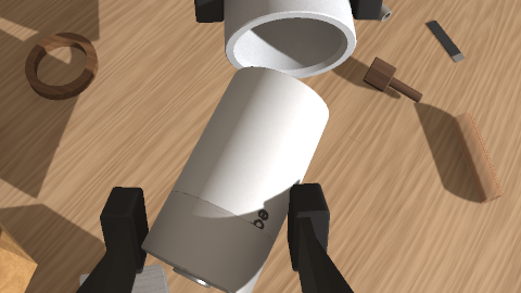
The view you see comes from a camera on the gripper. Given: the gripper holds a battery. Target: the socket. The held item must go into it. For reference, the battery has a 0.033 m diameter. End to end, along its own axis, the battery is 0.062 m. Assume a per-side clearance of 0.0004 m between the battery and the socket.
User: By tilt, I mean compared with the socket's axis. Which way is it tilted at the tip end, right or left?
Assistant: right

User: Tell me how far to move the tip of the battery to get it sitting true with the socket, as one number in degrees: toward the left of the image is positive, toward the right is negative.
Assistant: 26°

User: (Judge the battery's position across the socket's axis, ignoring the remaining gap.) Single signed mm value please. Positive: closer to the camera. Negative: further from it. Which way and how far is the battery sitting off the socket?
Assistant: -4

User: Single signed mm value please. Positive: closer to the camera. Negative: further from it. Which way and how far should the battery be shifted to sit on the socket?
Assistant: 4

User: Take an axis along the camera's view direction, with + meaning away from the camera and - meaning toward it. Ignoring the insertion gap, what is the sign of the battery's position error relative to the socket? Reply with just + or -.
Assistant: +

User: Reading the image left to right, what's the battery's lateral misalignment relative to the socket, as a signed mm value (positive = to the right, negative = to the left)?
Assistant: -5 mm

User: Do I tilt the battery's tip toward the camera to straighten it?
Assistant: Yes.

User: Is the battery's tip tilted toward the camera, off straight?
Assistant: No.

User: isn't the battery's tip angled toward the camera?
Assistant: no
